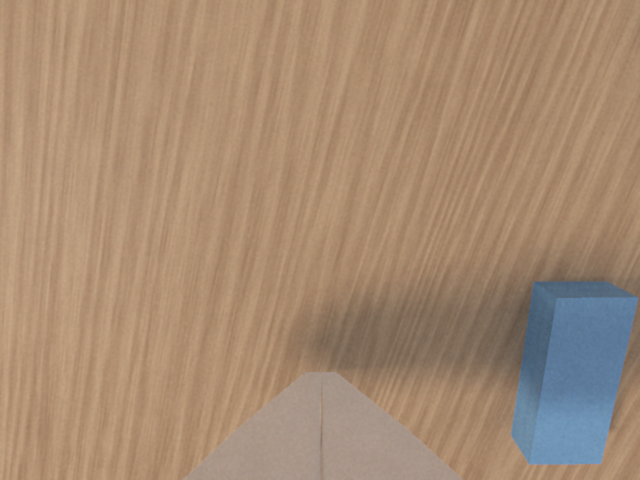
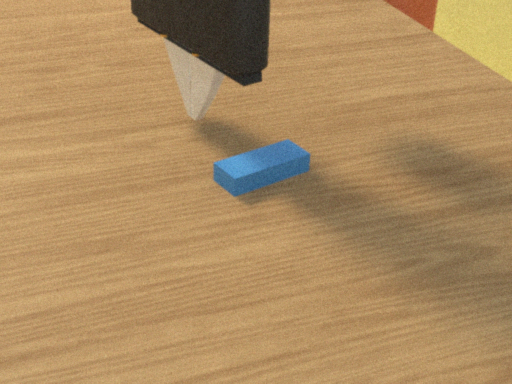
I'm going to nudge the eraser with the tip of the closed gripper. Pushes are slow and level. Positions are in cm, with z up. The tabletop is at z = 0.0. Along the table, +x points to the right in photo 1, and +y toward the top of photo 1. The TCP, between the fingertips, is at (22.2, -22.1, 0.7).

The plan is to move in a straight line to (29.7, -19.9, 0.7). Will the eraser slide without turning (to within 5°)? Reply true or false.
false
